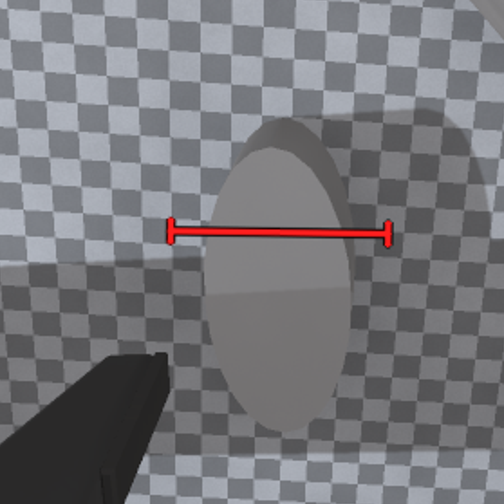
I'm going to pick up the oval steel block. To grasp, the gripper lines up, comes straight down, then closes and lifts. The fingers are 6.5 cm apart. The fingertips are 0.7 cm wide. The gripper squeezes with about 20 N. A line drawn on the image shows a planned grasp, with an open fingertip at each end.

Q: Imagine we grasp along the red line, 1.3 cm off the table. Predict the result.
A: It's held firmly, and lifts cleanly.
